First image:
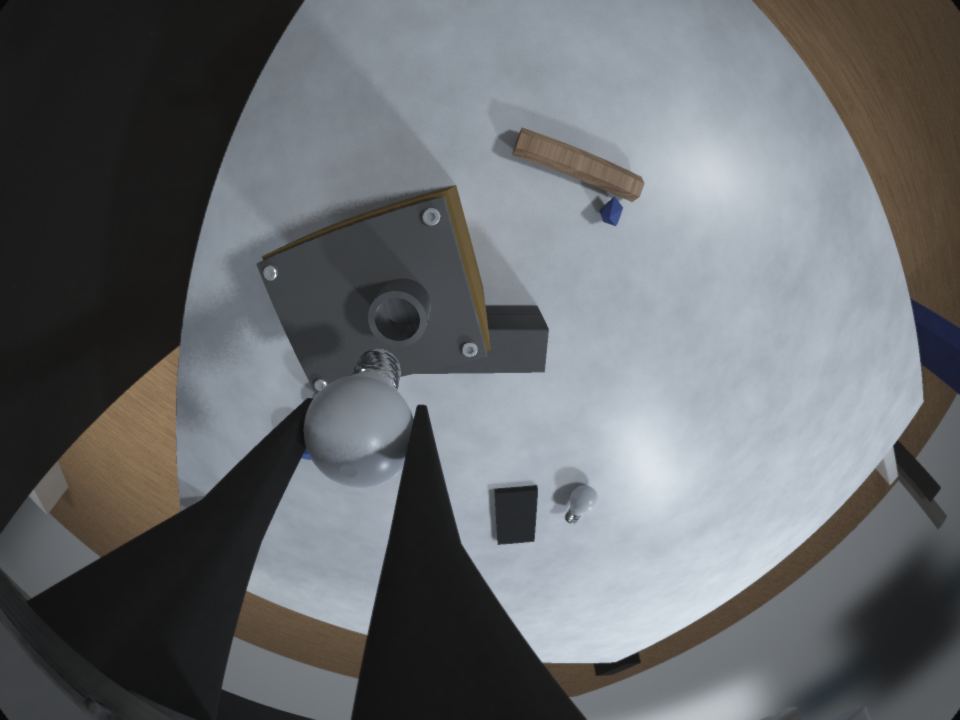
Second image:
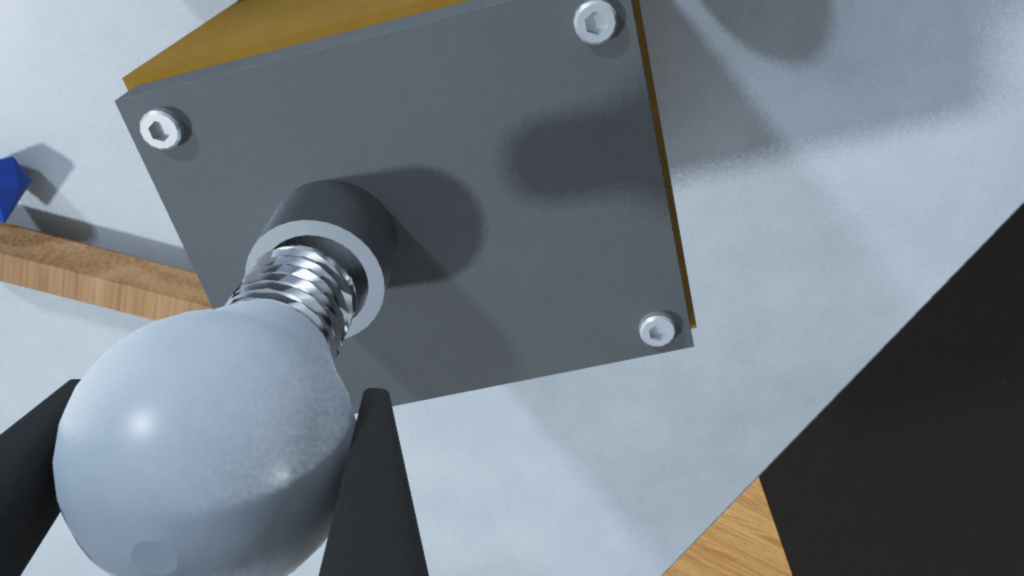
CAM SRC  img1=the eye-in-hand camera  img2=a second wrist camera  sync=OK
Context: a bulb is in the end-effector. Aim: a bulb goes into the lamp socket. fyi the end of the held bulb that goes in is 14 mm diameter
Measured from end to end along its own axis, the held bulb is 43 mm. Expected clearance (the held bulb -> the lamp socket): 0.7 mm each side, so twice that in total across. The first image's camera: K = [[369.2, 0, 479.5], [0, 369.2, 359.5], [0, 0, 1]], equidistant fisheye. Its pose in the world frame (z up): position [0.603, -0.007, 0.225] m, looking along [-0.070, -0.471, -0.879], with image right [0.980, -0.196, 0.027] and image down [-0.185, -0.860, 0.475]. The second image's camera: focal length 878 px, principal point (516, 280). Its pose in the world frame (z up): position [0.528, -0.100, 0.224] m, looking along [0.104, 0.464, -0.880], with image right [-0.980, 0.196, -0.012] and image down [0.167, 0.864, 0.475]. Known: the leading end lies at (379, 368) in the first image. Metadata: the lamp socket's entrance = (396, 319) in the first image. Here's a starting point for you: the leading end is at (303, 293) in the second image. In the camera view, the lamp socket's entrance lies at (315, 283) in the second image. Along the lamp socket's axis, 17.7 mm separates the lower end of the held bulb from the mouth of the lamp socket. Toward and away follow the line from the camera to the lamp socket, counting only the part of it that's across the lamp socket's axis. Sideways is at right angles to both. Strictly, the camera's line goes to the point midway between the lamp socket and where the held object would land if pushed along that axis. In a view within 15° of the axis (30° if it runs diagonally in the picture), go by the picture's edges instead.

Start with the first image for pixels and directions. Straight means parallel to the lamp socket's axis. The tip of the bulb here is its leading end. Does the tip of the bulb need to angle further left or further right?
Further right
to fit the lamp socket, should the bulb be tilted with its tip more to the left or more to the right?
right
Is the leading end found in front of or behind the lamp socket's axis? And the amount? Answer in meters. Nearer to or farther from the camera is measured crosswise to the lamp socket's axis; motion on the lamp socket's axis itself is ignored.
behind, 0.0088 m
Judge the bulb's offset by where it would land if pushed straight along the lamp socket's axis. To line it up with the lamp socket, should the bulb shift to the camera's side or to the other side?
the camera's side
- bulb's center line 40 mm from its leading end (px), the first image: (351, 460)
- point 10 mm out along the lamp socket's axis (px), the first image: (391, 332)
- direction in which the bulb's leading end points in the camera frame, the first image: [-0.08, -0.47, 0.88]
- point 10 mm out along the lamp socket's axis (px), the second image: (299, 318)
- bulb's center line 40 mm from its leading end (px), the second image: (171, 528)
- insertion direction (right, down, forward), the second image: [0.01, -0.48, 0.88]
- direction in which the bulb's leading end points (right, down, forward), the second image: [0.06, -0.47, 0.88]
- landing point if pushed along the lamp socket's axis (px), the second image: (331, 231)
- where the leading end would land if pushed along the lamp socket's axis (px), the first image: (390, 342)
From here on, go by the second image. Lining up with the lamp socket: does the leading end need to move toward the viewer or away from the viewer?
away
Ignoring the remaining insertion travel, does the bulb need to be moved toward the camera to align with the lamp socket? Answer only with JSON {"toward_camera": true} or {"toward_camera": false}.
{"toward_camera": false}
